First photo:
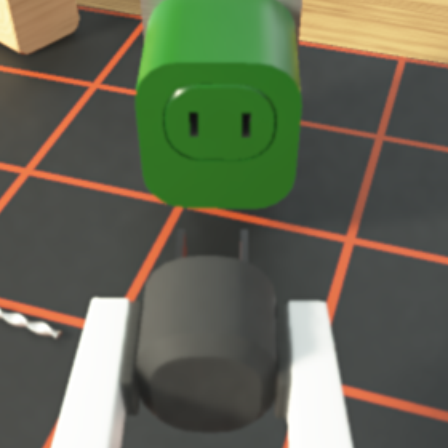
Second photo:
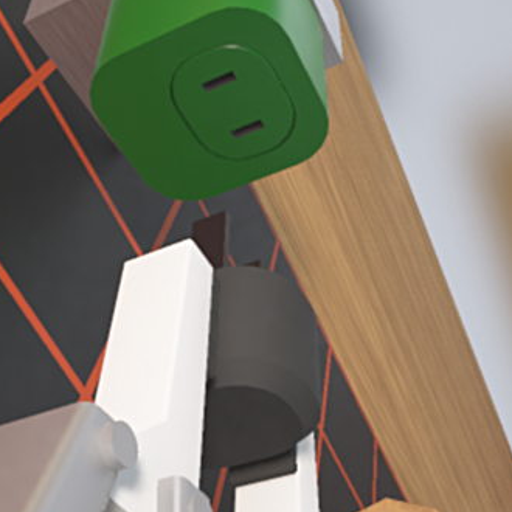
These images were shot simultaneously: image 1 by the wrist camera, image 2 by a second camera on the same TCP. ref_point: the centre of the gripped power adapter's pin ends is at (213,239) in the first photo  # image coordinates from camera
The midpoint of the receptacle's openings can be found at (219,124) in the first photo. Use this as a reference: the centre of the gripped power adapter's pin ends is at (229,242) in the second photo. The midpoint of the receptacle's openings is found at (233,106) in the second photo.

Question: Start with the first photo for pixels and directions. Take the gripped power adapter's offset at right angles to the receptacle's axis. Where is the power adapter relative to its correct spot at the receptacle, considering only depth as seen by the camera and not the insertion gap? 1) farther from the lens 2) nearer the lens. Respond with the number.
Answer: 2
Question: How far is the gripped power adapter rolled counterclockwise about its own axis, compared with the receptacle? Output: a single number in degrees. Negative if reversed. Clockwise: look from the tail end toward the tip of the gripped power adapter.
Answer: 0
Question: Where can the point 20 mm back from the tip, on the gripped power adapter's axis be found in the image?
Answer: (209,314)
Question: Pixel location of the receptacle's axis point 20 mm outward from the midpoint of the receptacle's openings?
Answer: (217,177)
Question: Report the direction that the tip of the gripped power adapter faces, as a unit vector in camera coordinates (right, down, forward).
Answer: [0.02, -0.75, 0.66]
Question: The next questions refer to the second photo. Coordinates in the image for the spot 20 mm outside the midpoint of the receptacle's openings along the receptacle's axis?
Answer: (230,168)
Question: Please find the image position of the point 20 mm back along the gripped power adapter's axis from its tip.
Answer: (225,331)
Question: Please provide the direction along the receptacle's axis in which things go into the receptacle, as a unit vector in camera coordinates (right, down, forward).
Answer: [0.02, -0.75, 0.66]
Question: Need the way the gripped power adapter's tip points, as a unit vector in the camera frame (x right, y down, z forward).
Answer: [0.02, -0.75, 0.66]
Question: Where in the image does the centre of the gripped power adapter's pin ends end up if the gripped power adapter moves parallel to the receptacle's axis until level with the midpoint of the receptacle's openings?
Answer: (235,103)
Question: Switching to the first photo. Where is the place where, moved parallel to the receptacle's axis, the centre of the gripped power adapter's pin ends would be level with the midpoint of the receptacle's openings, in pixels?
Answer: (218,122)
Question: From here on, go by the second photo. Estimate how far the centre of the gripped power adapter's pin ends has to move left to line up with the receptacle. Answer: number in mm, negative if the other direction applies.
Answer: +0.3
